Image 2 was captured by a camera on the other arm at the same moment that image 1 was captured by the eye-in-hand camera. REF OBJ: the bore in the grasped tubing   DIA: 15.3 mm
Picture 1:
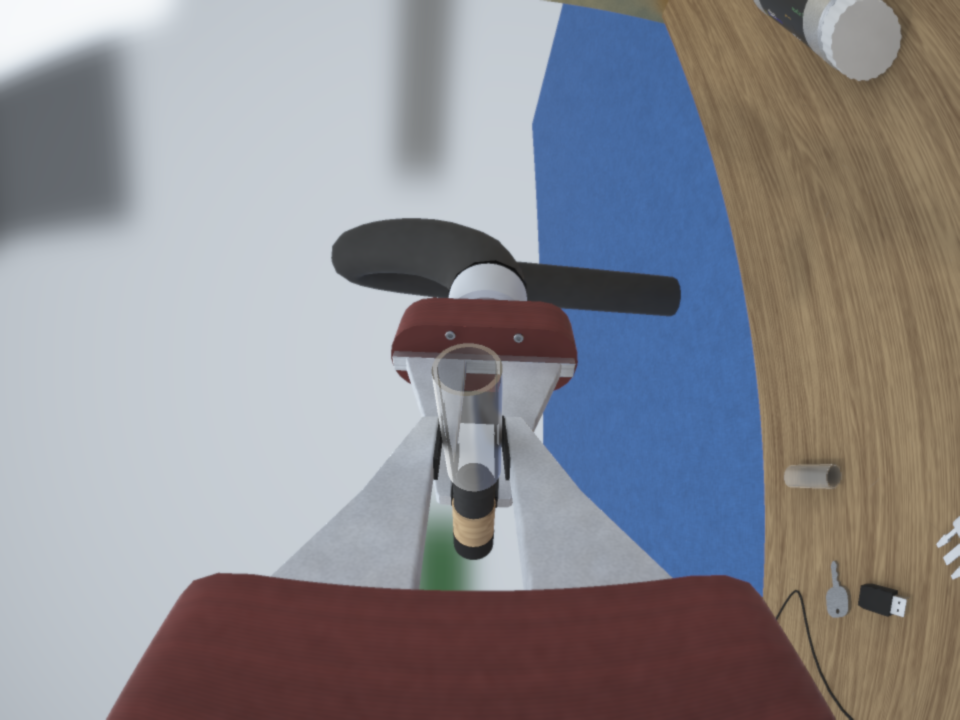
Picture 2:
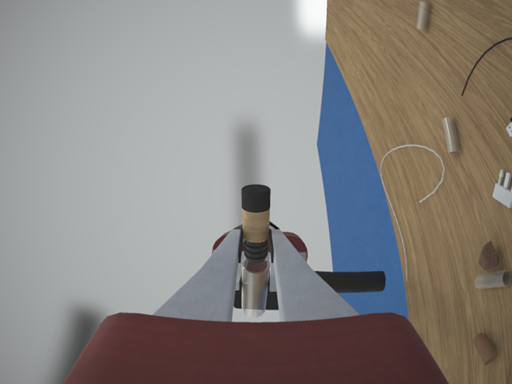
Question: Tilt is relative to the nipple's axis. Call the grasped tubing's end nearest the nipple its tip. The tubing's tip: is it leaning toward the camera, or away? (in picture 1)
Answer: away
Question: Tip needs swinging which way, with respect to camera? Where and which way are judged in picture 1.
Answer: Toward the camera.
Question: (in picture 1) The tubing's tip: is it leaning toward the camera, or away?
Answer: away
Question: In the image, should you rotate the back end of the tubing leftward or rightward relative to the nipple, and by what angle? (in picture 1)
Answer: Rightward, 2°
